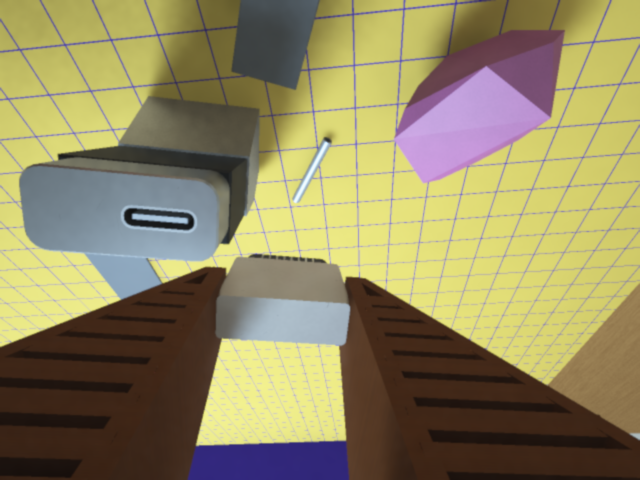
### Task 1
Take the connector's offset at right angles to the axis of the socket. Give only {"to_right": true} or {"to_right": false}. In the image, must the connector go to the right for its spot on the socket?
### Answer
{"to_right": false}
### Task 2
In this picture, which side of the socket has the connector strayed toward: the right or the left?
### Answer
It has strayed toward the right.
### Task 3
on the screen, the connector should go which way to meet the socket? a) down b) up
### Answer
b
